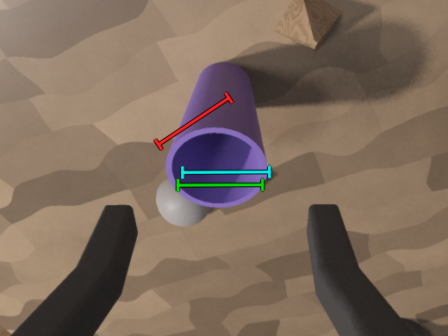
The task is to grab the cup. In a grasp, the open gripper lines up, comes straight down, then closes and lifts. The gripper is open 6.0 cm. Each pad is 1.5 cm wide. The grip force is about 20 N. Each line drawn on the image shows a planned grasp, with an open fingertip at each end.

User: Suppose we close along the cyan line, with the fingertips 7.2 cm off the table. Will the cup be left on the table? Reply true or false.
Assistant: true
